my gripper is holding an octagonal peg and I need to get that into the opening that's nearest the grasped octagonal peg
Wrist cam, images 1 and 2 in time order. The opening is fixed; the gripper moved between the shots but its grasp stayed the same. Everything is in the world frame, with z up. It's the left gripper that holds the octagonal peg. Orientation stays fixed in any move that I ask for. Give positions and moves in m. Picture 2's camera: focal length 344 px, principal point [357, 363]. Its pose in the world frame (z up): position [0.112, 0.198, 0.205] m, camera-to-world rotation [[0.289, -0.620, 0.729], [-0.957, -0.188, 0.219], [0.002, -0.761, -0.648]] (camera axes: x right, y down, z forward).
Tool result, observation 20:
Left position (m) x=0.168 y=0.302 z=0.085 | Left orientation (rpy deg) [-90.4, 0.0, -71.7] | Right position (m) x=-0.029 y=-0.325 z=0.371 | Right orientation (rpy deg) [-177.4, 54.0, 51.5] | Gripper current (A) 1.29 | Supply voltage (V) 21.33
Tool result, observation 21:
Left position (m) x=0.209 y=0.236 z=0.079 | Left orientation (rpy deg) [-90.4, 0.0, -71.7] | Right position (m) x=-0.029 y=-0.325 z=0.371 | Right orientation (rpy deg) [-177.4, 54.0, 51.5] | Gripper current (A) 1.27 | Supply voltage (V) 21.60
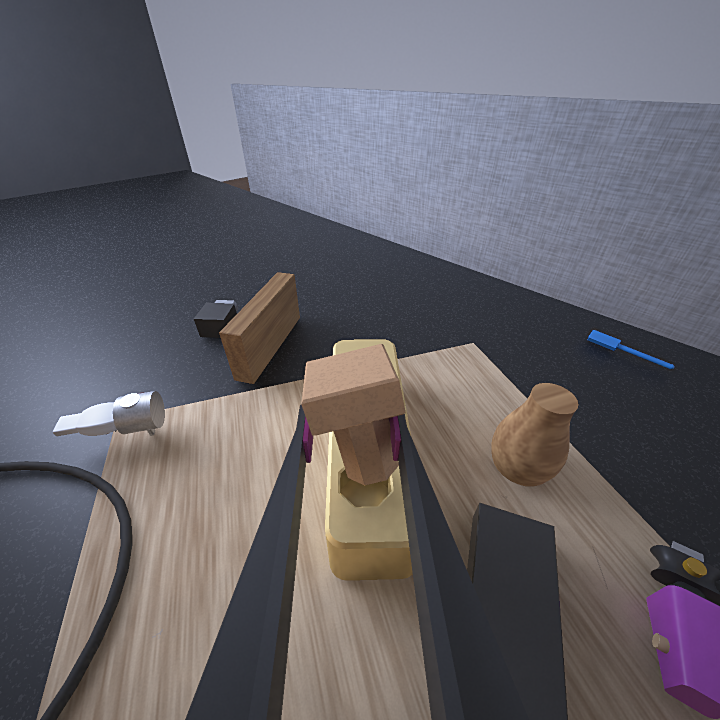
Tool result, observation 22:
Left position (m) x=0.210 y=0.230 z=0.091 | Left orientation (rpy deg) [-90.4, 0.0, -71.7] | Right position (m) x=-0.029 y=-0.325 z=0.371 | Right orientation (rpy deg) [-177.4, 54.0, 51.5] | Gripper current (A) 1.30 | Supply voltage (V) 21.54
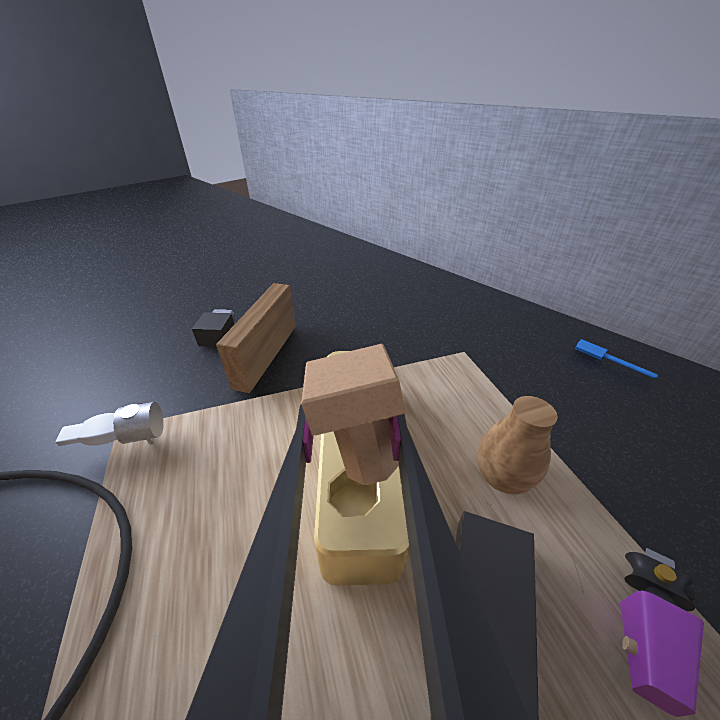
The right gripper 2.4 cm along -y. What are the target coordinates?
x=-0.029 y=-0.349 z=0.371
